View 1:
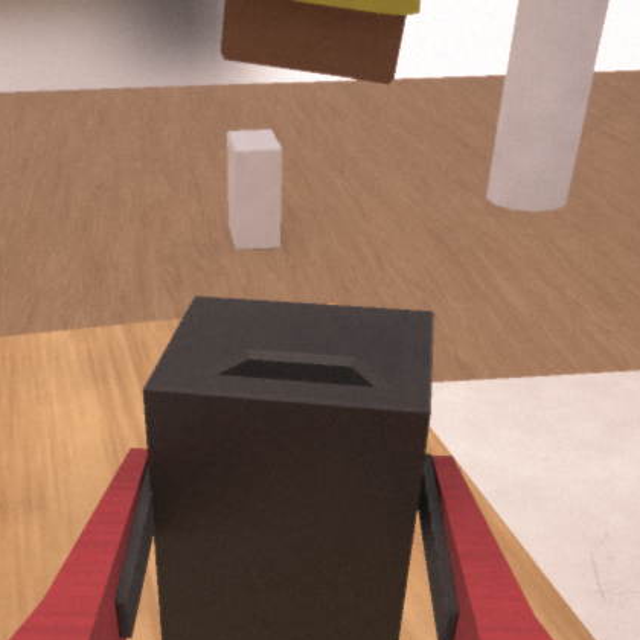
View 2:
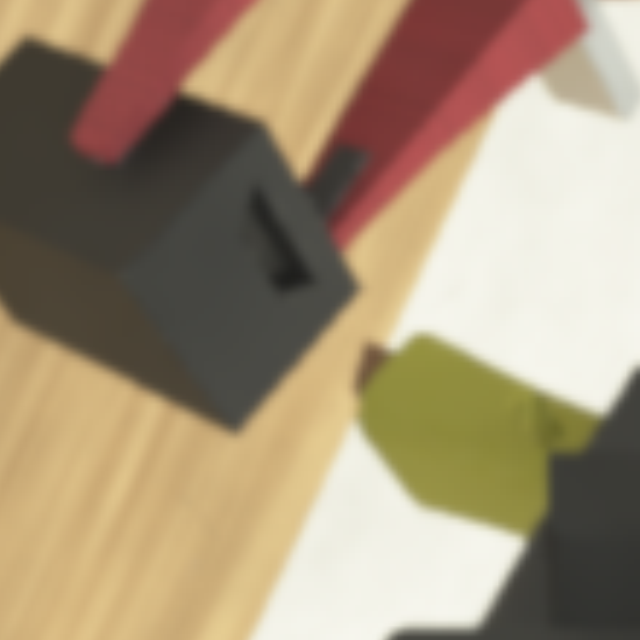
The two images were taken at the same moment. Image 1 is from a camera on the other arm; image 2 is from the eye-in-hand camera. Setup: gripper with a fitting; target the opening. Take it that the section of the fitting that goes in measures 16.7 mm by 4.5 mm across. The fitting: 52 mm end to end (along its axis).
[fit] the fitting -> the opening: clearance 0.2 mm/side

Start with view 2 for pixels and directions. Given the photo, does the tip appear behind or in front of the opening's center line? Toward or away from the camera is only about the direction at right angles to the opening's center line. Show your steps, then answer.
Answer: View 2: tip at [386, 405], opening at [278, 250]
View 1: tip at [308, 67], opening at [297, 366]
Let g be the gap along the axis, d the offset away from view 2's camera, and s the offset downward in view 2
s ≈ 10.6 mm
In view 2 it looks 16.1 mm out along the axis: 0.72 g + 0.69 d - 0.02 s = 16.1
In view 1 it looks 28.3 mm out along the axis: 0.9 g - 0.14 d + 0.42 s = 28.3
Solving: g = 26.0 mm, d = -3.4 mm
=> In front

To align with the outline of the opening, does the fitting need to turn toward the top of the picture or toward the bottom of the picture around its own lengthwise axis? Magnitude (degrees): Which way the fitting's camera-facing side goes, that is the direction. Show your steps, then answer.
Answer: Across its tip, its midline runs from [373, 421] to [399, 390]
Matched to the opening, that would run from [373, 420] to [399, 390]
So it's rolled about 1° toward the bottom of the picture
=> Up, 1°

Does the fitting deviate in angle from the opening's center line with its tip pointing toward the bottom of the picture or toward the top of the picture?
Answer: Down

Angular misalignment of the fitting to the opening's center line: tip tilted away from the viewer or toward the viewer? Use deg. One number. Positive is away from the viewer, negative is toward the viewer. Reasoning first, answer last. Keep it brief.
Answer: If it were straight, the fitting would be seen about 51° from end-on
It's seen about 45° from end-on
Its rear end leans 51 - 45 = 6° toward the viewer, so its tip points away from the viewer
=> +6

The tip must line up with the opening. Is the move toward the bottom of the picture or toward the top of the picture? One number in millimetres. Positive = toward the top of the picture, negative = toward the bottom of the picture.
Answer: +10.6

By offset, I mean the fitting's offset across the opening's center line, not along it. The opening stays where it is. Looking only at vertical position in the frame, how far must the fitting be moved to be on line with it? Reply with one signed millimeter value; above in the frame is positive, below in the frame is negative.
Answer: +10.6 mm
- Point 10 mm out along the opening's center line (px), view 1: [300, 272]
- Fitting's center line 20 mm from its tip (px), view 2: [523, 461]
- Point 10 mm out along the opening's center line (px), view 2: [340, 276]
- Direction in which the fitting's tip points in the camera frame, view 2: [-0.72, -0.27, 0.64]
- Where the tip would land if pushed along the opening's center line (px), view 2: [220, 328]
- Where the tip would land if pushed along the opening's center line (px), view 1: [298, 322]
